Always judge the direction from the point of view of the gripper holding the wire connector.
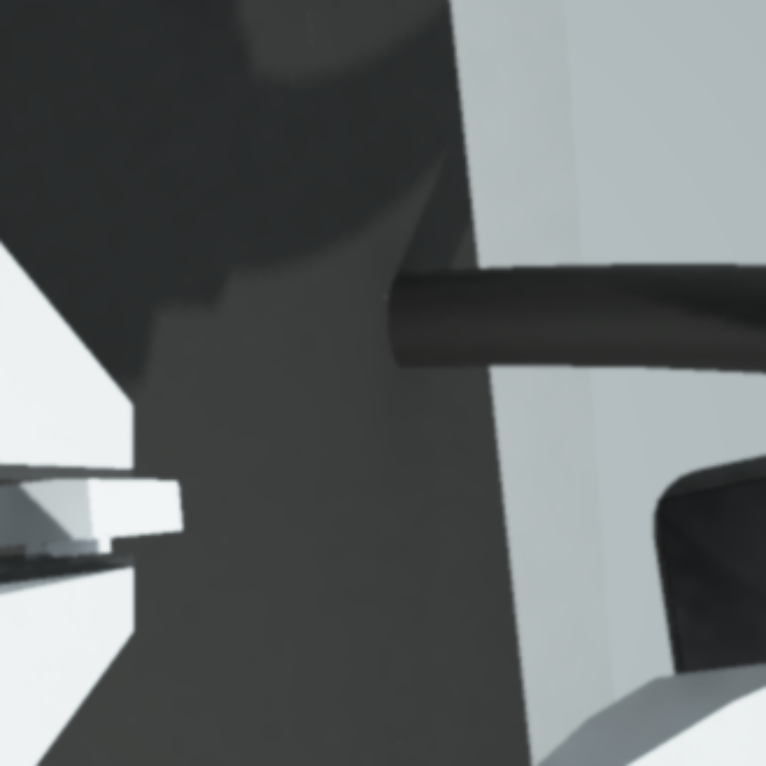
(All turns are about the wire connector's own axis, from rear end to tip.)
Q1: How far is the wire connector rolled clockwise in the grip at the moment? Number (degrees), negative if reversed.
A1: -6
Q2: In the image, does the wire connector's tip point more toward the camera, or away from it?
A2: away
